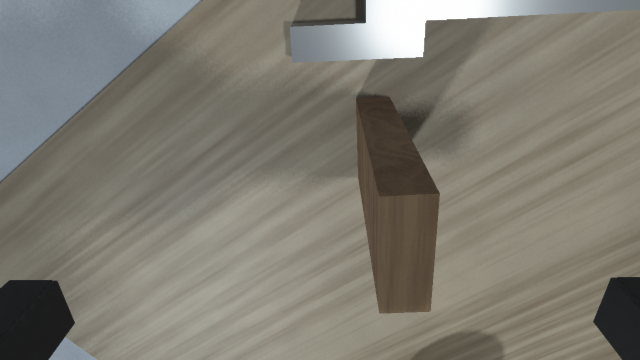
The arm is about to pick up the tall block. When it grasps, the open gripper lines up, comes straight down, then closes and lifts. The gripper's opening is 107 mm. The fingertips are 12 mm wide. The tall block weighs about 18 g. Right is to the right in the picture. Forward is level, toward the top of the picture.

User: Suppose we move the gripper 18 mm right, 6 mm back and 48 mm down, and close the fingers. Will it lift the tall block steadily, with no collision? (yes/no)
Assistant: yes
